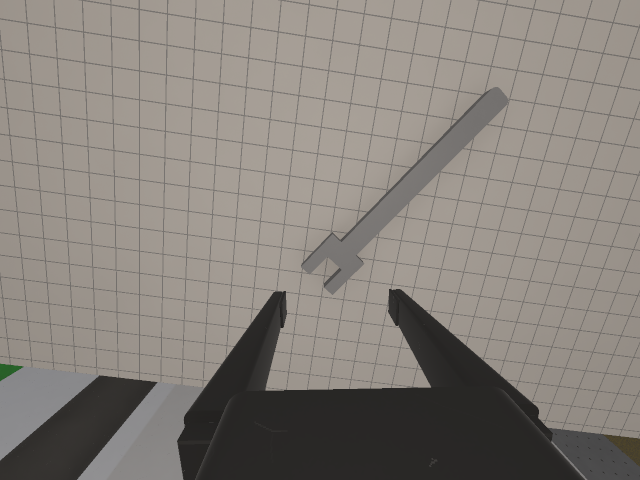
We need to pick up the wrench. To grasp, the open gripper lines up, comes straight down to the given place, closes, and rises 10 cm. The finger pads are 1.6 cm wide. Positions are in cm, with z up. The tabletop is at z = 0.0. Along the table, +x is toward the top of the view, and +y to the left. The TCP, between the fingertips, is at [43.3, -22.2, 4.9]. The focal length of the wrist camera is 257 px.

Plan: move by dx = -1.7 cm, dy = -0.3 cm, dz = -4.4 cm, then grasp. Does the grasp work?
No
